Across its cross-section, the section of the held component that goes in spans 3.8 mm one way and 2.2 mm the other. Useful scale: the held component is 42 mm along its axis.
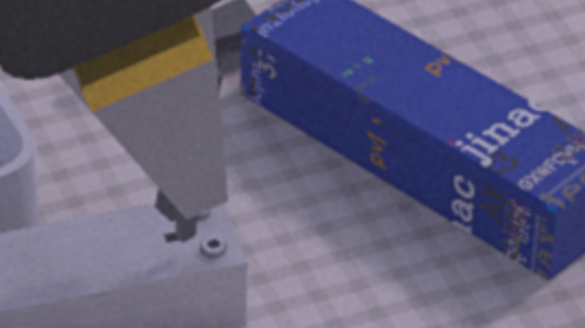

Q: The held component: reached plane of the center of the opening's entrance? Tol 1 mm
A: No
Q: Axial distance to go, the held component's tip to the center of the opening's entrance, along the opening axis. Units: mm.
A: 3.8 mm
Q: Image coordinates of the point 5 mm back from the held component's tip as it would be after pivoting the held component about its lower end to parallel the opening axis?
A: [185, 219]
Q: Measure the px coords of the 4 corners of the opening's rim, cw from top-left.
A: [163, 234], [183, 230], [187, 238], [166, 243]
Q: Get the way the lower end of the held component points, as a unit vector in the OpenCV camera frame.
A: [0.03, 0.64, 0.77]
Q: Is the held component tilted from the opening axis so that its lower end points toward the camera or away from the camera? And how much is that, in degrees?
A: Unclear from this view: probably between 12.0° toward and 17.0° away. I'd look again from closer, or from another side.
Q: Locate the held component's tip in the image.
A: [185, 238]
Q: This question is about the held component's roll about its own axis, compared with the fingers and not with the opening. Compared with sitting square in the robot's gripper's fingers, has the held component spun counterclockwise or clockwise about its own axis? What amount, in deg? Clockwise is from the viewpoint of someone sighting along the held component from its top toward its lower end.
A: Unclear from this view: probably between 10.0° clockwise and 30.0° counterclockwise. A closer look or another angle would help.
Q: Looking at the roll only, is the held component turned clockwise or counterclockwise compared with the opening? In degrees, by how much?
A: Can't tell exactly from this view: somewhere between 3.0° counterclockwise and 43.0° counterclockwise. A closer look or another angle would help.
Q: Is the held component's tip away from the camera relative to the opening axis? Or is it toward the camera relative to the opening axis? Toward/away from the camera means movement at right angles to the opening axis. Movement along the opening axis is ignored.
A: Toward
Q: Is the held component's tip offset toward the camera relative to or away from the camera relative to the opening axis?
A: Toward
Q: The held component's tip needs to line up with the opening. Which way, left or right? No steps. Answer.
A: Left
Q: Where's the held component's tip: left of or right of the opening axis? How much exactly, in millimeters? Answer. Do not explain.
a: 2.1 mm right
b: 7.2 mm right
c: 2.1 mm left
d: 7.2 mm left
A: a
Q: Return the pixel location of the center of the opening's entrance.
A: [175, 236]
